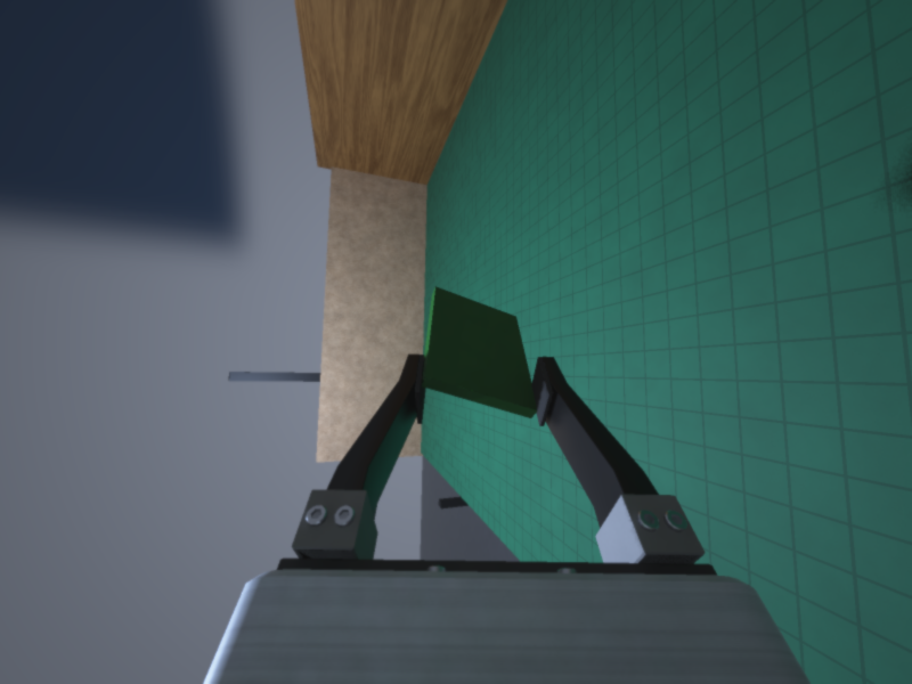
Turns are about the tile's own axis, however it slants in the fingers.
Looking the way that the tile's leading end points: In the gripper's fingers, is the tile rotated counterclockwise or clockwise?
clockwise
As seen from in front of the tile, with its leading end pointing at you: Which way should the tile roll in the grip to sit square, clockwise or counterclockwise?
clockwise
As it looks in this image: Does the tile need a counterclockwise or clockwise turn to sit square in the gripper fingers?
counterclockwise
